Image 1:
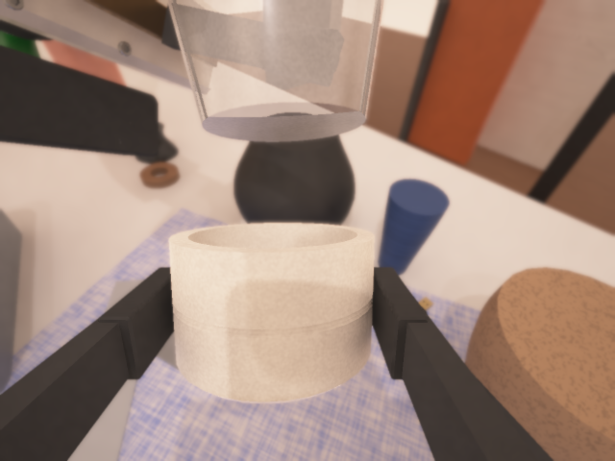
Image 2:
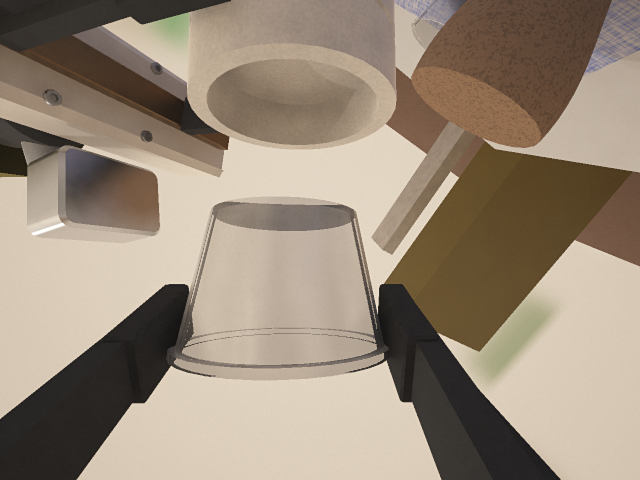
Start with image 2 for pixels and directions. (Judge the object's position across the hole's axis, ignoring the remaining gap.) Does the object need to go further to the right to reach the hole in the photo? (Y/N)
Y
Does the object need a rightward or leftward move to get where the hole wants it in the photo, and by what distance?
Rightward, 2.2 mm
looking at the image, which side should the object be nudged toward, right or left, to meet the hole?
right
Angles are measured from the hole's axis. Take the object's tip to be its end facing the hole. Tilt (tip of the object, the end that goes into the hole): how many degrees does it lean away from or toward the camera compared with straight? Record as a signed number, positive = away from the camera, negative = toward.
3°
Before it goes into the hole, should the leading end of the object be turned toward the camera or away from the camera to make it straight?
toward
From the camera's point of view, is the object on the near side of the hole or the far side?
The far side.
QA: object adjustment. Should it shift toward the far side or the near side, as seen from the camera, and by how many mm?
Near side, 5.2 mm
